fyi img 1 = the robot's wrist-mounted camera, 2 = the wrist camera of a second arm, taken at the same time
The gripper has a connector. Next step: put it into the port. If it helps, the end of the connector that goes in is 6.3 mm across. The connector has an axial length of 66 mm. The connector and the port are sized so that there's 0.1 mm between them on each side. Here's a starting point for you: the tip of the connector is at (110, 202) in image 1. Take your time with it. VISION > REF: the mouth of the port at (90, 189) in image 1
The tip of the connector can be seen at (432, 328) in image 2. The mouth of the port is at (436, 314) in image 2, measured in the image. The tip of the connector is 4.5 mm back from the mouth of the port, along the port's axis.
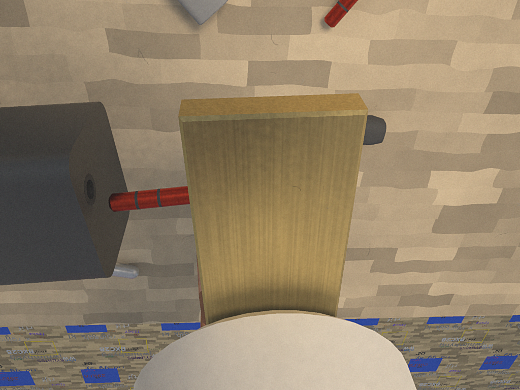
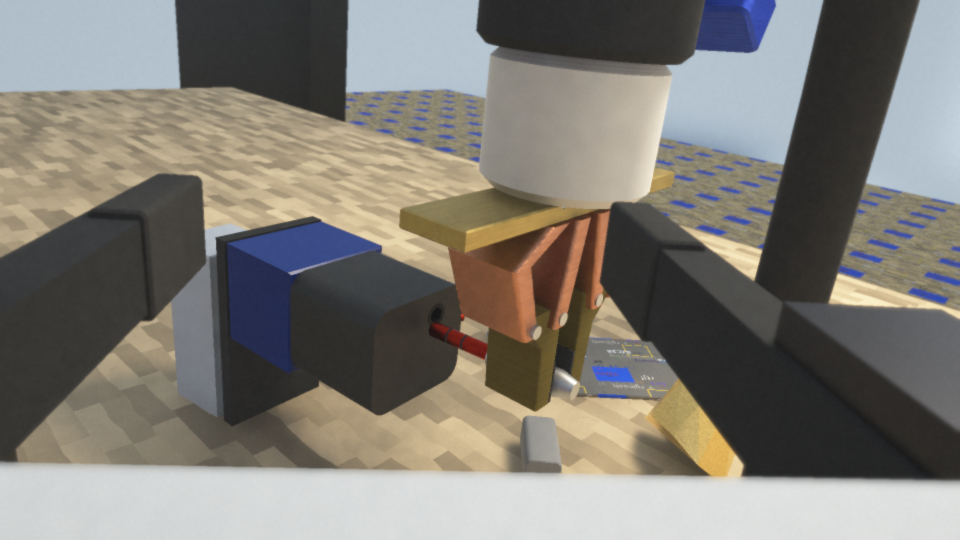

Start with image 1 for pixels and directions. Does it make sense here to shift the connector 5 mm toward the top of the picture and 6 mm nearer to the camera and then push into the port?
Not yet. Tilt the connector's rear end 2 deg toward the bottom of the picture, pivoting on its tip. Then make that move, and guide it straight in.

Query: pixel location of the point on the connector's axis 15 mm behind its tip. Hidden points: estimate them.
(154, 198)

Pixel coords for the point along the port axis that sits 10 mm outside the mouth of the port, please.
(121, 187)

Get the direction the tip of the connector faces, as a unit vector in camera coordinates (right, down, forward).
[-0.99, 0.10, -0.01]

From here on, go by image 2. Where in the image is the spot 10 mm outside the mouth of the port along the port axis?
(454, 323)

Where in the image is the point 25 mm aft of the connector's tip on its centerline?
(482, 350)

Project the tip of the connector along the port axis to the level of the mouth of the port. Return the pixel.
(423, 324)

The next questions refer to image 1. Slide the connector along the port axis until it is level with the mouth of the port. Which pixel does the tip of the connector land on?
(97, 203)
